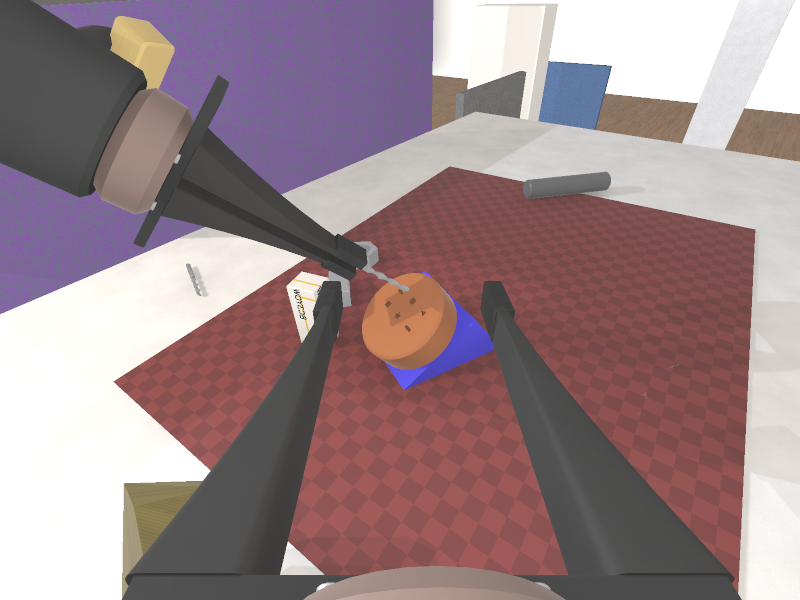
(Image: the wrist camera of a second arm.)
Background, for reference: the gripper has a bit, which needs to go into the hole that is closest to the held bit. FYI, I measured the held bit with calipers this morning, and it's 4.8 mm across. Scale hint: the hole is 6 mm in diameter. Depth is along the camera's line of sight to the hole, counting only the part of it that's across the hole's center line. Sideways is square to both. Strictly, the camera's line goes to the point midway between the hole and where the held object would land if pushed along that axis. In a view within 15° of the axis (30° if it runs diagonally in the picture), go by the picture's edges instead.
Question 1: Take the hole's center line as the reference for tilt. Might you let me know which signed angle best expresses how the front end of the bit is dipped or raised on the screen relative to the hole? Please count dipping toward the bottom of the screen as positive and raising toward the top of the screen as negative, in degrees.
-13°
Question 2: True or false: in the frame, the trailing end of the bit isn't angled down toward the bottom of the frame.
False
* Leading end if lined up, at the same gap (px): [405, 294]
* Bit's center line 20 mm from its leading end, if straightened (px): [393, 277]
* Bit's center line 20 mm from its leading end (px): [388, 280]
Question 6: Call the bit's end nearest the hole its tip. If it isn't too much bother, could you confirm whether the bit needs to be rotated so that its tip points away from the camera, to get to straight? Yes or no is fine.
Yes
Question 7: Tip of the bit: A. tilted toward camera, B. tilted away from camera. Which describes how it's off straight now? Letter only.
A
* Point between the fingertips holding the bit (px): [358, 265]
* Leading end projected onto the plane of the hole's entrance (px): [414, 296]
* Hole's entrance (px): [412, 301]
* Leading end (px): [407, 290]
